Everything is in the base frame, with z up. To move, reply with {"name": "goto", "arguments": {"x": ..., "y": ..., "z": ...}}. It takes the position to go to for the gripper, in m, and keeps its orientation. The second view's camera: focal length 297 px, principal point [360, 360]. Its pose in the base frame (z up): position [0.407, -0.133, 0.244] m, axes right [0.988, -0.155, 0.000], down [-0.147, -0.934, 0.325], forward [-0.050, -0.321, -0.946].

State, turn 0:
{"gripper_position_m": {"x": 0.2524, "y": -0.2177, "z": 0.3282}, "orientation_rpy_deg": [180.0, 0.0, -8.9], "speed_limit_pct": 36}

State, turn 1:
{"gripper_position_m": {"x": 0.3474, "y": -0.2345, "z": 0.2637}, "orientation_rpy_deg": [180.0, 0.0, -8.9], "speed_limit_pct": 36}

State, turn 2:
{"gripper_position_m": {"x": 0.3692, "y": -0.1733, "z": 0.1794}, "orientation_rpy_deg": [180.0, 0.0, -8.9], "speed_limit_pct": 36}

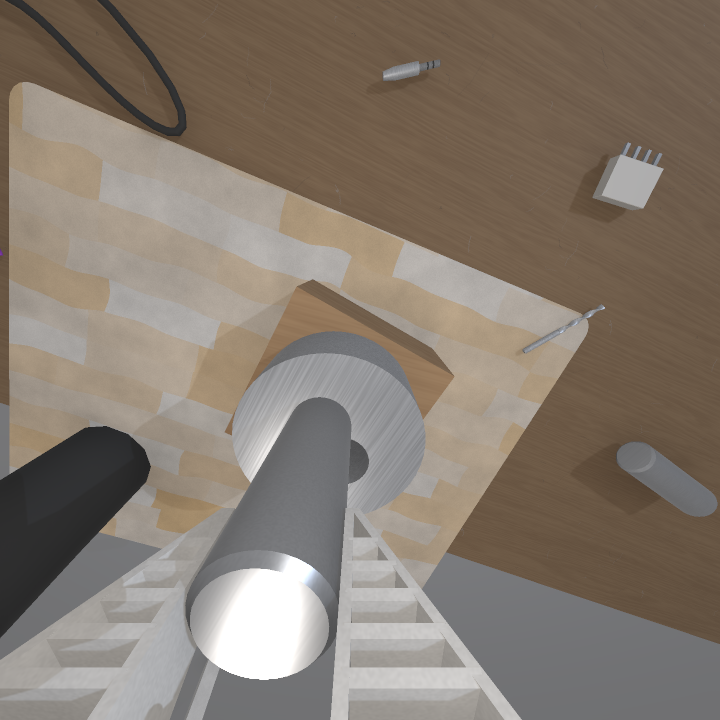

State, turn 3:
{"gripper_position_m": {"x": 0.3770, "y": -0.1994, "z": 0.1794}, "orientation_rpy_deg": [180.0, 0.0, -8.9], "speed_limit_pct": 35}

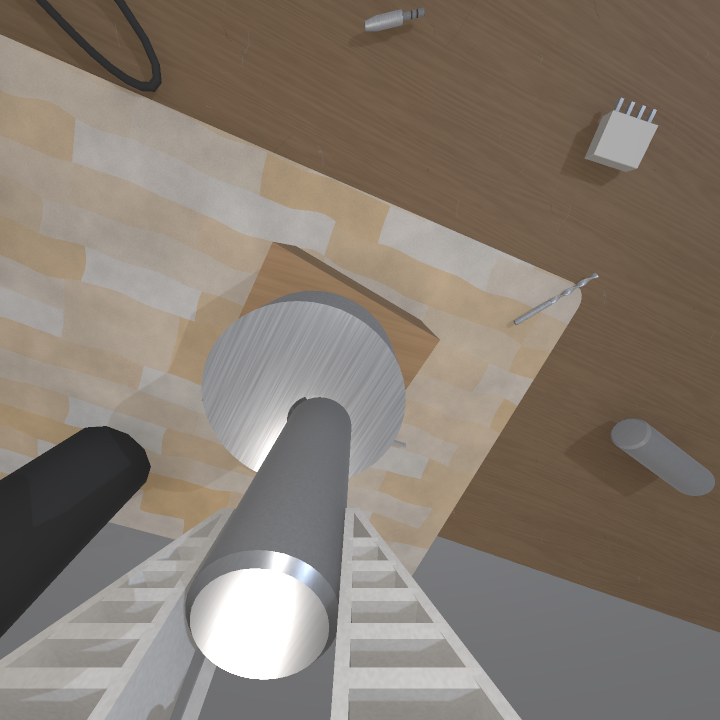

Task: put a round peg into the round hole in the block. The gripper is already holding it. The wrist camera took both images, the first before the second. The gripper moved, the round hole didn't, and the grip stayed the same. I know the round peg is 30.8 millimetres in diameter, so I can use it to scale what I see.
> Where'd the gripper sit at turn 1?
{"x": 0.3474, "y": -0.2345, "z": 0.2637}

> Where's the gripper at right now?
{"x": 0.3770, "y": -0.1994, "z": 0.1794}

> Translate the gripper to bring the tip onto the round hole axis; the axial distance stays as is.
{"name": "goto", "arguments": {"x": 0.3740, "y": -0.2005, "z": 0.1794}}
